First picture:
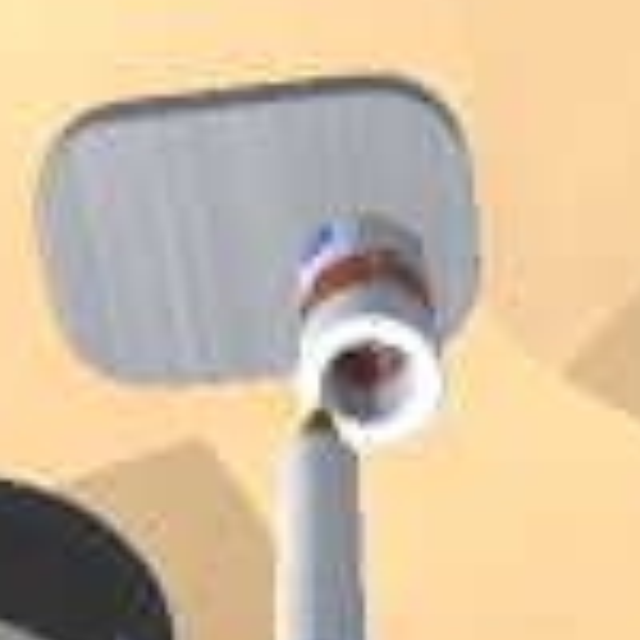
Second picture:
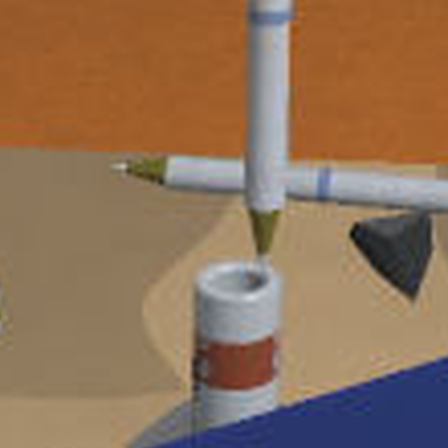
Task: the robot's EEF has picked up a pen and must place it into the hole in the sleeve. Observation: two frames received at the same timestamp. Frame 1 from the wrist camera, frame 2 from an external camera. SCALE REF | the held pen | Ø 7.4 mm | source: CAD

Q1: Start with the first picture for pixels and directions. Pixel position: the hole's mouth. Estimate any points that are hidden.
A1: (372, 385)
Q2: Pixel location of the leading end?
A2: (320, 403)
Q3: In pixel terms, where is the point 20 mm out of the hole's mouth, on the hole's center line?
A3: (378, 481)
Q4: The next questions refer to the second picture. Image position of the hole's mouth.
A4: (237, 278)
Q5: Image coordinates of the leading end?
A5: (262, 268)
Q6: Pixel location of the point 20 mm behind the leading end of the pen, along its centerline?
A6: (265, 163)
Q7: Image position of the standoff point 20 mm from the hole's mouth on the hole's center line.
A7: (239, 175)
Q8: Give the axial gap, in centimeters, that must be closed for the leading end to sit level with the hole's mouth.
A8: 0.36 cm
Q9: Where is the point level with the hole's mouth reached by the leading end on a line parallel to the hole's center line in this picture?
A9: (262, 286)
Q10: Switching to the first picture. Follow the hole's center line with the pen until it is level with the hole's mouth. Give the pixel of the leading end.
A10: (320, 387)
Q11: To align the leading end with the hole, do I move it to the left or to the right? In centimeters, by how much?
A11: 0.56 cm right
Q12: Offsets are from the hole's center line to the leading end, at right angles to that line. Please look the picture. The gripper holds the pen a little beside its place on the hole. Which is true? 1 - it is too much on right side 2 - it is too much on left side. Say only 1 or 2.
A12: 2
